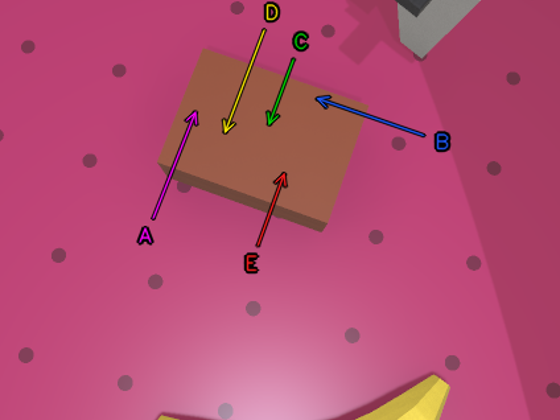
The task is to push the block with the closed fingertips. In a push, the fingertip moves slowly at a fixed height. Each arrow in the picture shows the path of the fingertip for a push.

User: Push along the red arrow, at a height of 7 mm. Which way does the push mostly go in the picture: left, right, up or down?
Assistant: up

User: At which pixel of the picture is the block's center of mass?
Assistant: (264, 143)

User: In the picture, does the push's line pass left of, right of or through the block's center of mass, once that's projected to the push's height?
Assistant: Right of it

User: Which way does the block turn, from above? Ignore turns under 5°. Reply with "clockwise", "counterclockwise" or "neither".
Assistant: counterclockwise
